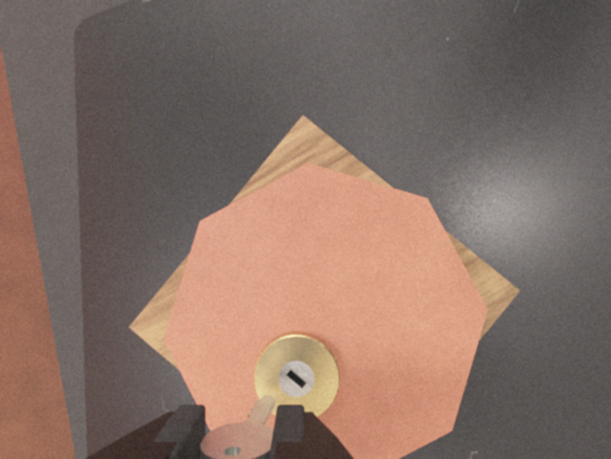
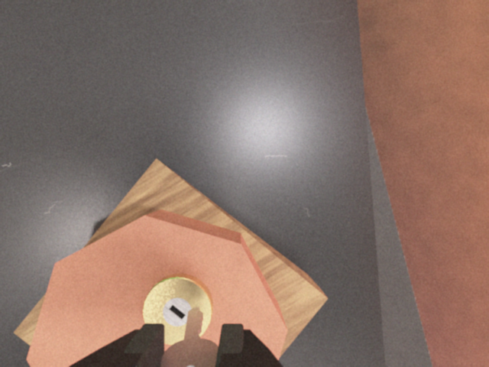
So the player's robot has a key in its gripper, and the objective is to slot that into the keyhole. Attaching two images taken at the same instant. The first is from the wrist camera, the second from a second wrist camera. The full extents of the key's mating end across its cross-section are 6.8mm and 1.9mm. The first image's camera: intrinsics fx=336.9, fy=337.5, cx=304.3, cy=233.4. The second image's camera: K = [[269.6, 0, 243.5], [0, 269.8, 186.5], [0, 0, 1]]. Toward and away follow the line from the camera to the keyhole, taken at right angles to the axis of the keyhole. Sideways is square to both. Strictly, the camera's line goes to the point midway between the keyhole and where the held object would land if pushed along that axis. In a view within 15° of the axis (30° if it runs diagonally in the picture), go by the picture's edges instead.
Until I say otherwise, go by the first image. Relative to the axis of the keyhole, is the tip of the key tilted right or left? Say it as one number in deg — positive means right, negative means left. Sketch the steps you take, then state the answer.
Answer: Tip at (267, 397)
30 mm back along its center line: (240, 444)
If it were straight, that would be at (250, 453)
The difference has a component of 12.5 px left
At about 3.98 px/mm, that's 12.5 / 3.98 = 3.1 mm
Its rear end leans asin(3.1 / 30) = 6° that way, so its tip points right
So: 6

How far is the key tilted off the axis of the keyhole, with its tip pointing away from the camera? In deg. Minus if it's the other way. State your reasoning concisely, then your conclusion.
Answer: If it were straight, the key would be seen about 26° from end-on
It's seen about 24° from end-on
Its rear end leans 26 - 24 = 2° towards the camera, so its tip points away from the camera
So: 2

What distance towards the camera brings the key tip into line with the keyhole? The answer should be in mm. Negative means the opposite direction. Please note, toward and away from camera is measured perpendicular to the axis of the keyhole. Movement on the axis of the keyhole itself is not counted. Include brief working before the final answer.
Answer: The first image: tip at (267, 397), keyhole at (296, 378)
The second image: tip at (197, 309), keyhole at (177, 312)
Let g be the gap along the axis, d the offset away from the first image's camera, and s the offset to the right in the first image
s ≈ -8.6 mm
In the first image it looks 7.1 mm out along the axis: 0.38 g + 0.92 d + 0.08 s = 7.1
In the second image it looks -4.0 mm out along the axis: 0.47 g - 0.86 d + 0.2 s = -4.0
Solving: g = 6.1 mm, d = 6.0 mm
So: 6.0

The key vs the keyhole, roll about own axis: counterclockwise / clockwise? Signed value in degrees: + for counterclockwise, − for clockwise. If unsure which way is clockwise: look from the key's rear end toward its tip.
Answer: 39
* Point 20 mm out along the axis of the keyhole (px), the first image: (293, 406)
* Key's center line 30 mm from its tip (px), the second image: (191, 360)
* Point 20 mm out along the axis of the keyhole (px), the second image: (165, 338)
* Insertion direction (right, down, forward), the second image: [-0.02, -0.02, 1.00]
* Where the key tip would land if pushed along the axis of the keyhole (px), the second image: (199, 302)
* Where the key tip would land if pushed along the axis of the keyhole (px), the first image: (269, 390)

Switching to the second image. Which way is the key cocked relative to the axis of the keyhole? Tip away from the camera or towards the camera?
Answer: Towards
